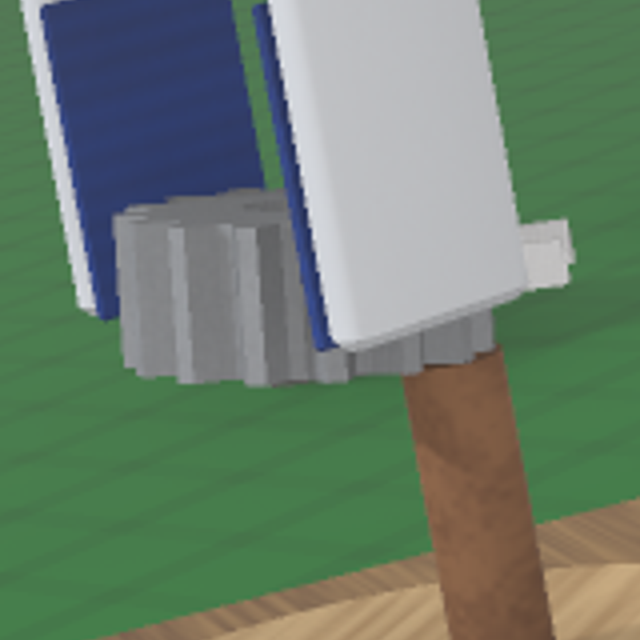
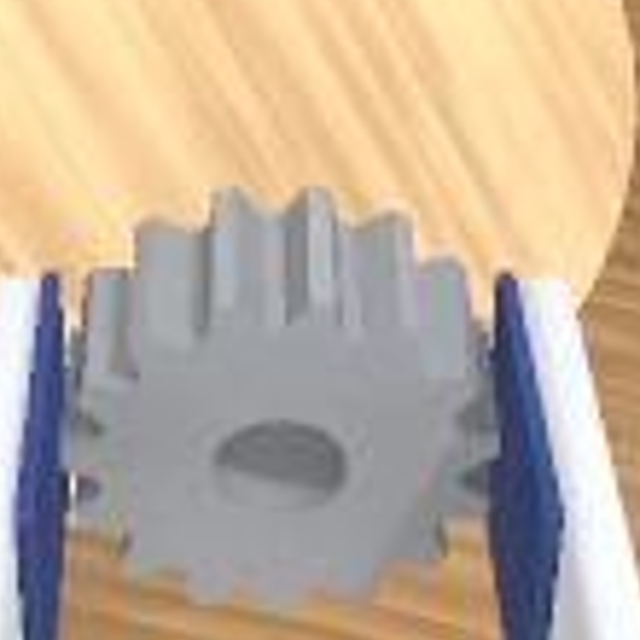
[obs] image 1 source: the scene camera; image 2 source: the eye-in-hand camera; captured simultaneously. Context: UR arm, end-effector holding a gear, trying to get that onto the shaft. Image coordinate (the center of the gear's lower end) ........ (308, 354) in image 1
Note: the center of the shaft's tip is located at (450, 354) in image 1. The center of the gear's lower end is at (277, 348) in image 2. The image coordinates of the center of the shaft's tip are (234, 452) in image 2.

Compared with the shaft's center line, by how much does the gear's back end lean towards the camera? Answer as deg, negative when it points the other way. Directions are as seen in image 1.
-4
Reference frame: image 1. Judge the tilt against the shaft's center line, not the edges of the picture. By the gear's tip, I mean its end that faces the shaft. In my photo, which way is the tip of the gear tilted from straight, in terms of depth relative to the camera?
Toward the camera
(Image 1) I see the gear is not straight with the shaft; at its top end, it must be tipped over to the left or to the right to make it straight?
It must be tipped to the left.
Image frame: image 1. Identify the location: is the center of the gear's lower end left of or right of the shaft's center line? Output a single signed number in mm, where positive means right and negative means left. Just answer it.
-12.1
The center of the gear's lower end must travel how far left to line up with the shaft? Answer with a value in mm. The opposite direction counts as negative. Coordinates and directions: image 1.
-12.1
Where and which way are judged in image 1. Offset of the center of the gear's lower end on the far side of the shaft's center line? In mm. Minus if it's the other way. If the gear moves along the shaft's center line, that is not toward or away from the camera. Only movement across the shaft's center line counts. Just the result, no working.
-4.5
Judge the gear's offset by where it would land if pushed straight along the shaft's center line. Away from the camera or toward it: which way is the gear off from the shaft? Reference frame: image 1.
toward
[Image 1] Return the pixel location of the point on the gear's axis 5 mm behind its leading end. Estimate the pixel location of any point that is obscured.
(304, 296)
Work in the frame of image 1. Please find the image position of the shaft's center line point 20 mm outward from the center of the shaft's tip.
(409, 132)
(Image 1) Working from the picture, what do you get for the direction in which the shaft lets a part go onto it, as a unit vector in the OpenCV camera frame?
[0.19, 0.98, 0.05]
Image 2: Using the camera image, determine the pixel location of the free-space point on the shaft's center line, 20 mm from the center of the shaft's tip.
(236, 615)
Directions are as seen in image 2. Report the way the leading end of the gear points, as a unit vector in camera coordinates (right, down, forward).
[0.01, -0.69, 0.72]
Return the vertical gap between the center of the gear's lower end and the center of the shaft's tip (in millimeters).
3.2 mm
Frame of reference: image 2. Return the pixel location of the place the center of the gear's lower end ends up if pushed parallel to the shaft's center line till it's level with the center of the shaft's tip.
(276, 325)
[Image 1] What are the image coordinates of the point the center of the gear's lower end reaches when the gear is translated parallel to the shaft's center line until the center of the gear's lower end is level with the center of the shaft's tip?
(315, 390)
